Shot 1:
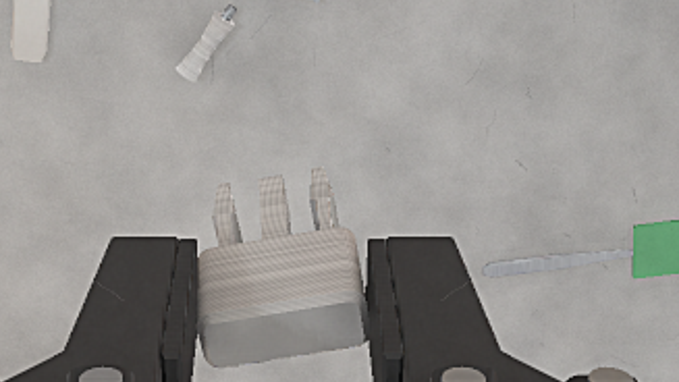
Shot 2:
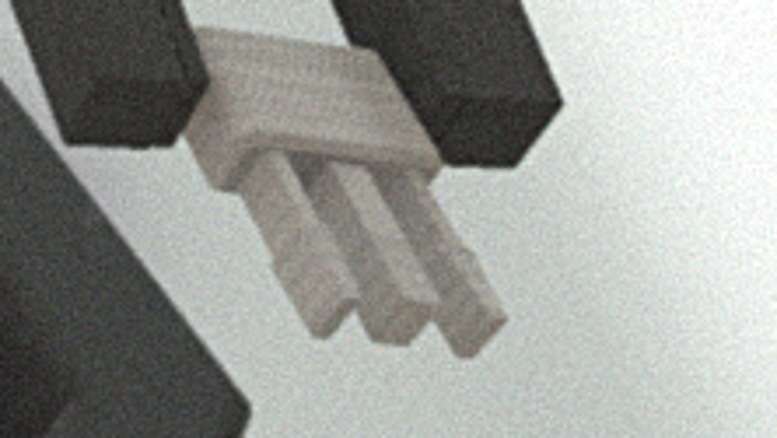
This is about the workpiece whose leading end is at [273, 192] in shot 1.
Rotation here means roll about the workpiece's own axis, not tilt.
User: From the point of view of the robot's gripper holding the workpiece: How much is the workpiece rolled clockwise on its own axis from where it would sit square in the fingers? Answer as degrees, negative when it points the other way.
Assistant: -10
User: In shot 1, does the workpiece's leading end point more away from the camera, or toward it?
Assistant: Away
